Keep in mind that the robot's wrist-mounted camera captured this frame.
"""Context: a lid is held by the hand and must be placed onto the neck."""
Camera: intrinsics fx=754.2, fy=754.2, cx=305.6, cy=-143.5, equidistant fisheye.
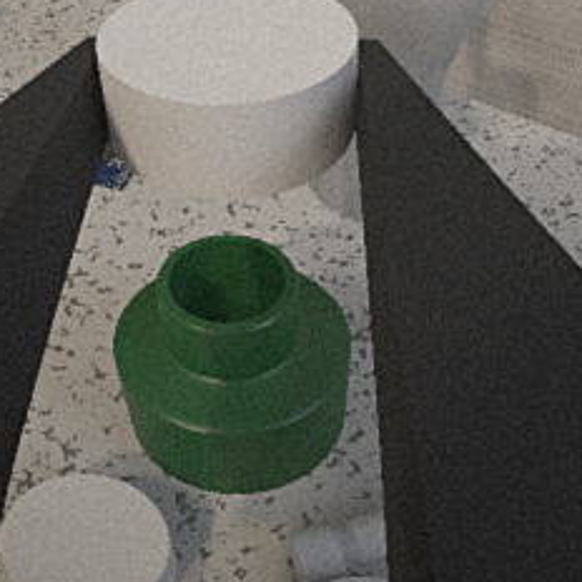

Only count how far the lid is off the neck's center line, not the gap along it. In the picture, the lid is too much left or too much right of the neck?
Too much right
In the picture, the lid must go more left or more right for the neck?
More left
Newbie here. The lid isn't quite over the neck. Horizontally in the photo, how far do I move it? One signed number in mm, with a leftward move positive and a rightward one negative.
+2.6 mm
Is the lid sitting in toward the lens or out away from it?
in
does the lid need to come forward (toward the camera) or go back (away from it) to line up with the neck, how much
back, 23.3 mm
